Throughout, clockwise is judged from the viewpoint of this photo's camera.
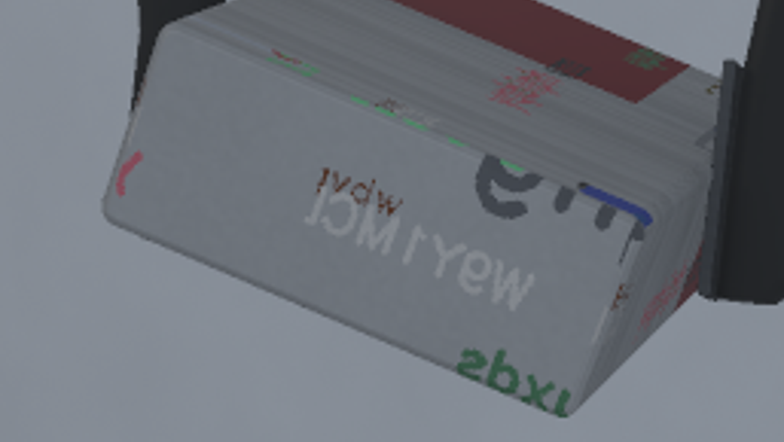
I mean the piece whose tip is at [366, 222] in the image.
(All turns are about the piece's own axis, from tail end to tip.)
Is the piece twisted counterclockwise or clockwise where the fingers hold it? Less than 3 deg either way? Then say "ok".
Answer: Clockwise

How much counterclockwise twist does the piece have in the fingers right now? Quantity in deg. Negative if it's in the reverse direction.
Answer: -18
